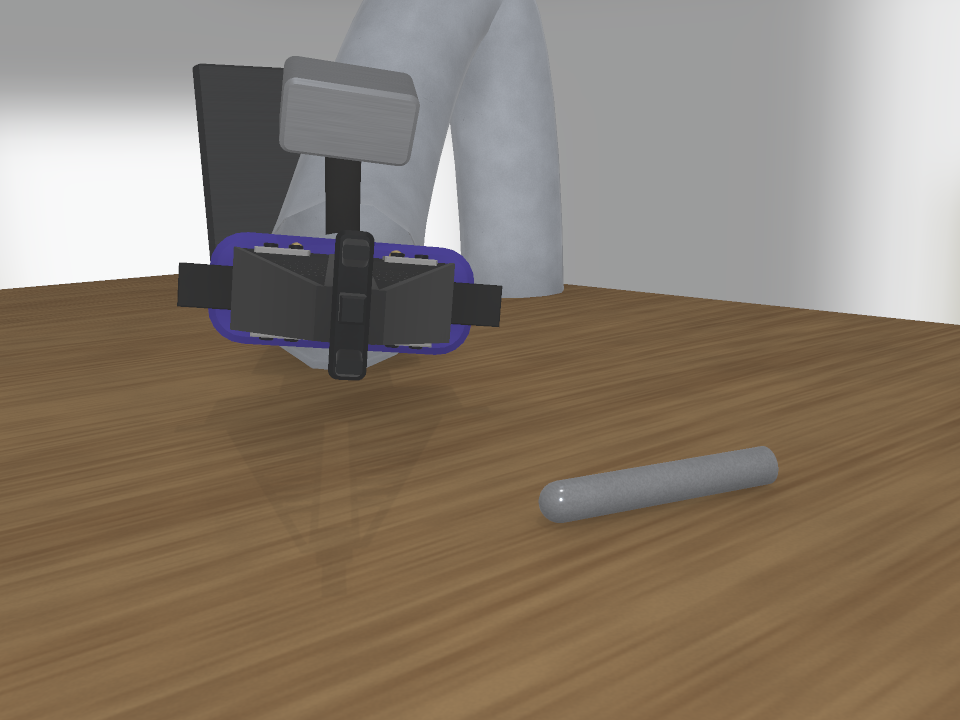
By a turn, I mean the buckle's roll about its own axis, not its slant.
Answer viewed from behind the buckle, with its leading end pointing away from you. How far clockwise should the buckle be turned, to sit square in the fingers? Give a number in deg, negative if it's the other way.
0
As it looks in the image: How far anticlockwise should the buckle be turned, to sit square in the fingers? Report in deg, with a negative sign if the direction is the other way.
0
